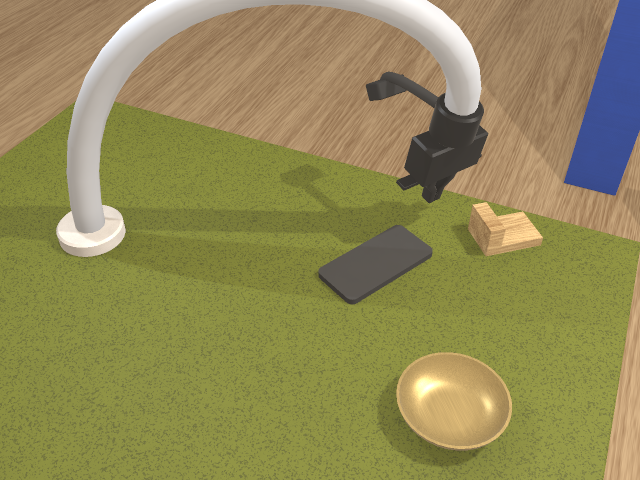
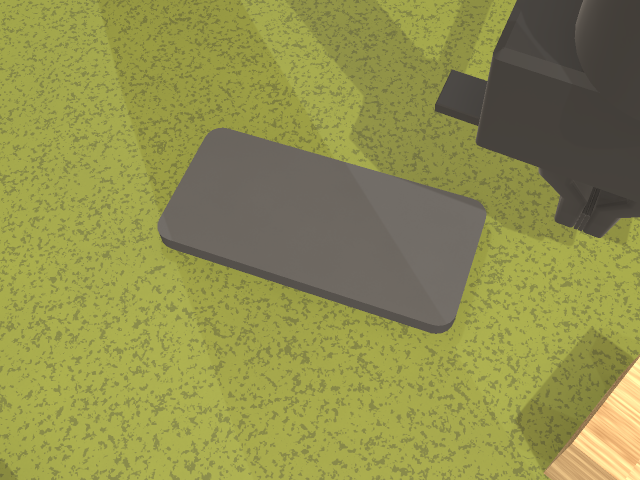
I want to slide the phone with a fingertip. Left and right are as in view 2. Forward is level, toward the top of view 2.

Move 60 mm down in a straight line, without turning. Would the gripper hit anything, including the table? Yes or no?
Yes
